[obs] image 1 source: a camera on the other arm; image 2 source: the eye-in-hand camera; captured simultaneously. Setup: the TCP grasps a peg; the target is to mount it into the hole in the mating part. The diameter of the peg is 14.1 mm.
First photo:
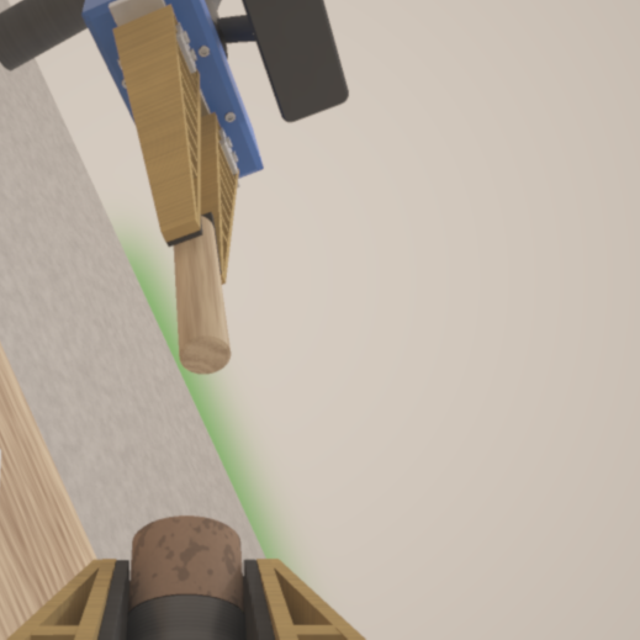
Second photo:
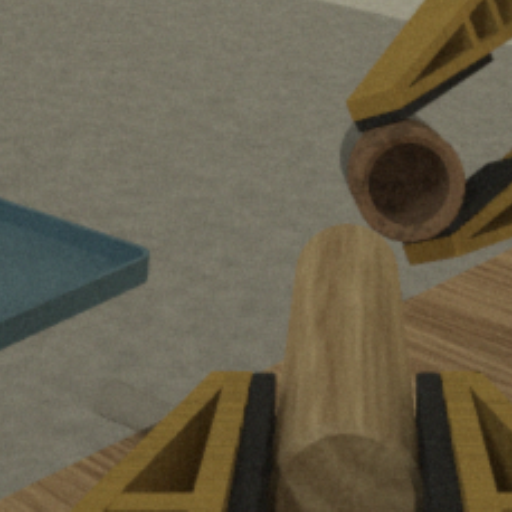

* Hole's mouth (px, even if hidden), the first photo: (186, 542)
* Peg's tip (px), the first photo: (205, 357)
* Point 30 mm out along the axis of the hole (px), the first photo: (186, 414)
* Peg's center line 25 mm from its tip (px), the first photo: (199, 300)
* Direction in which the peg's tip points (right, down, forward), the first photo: [0.05, 0.59, -0.80]
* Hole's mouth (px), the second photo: (410, 185)
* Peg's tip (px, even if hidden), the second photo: (347, 273)
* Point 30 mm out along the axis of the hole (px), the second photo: (433, 217)
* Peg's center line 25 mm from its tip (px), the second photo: (346, 342)
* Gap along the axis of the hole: 60.6 mm
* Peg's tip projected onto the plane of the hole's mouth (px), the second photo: (320, 193)
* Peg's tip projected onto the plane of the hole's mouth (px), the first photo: (210, 579)
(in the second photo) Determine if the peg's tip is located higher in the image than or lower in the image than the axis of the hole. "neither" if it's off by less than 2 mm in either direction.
neither
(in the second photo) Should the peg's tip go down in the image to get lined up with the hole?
No
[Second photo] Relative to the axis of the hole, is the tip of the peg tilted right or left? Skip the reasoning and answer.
Right
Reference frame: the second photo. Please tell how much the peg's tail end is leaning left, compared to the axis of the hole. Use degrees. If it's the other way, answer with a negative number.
5
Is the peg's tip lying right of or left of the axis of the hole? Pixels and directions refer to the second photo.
Left
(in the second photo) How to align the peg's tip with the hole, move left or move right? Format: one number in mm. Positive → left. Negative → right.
-16.5
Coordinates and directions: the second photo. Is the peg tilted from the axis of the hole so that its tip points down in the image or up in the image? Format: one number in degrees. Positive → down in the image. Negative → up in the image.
-5
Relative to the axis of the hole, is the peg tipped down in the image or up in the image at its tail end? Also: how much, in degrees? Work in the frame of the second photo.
5 deg down
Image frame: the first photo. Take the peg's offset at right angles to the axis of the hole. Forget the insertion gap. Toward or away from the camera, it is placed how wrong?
Too far away from the camera
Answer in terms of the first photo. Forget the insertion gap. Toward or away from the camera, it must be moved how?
Toward the camera
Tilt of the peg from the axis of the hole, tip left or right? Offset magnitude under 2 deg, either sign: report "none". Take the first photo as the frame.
Right
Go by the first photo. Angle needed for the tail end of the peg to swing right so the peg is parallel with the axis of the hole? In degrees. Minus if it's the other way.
3
